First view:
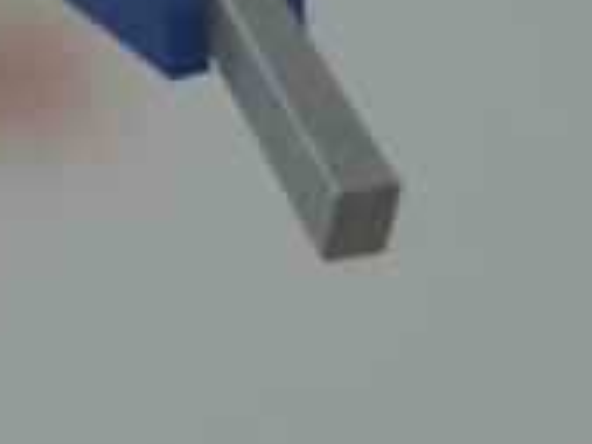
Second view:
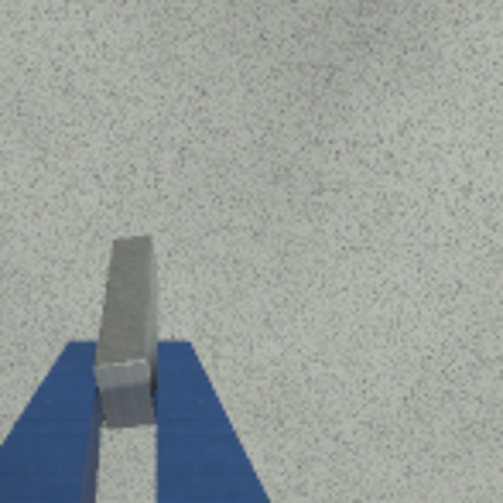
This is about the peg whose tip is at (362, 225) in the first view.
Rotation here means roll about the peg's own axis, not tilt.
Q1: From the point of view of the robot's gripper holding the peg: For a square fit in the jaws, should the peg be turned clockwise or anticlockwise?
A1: clockwise
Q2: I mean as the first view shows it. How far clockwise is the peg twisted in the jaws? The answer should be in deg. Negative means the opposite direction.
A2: +8
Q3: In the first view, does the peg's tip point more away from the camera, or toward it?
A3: toward
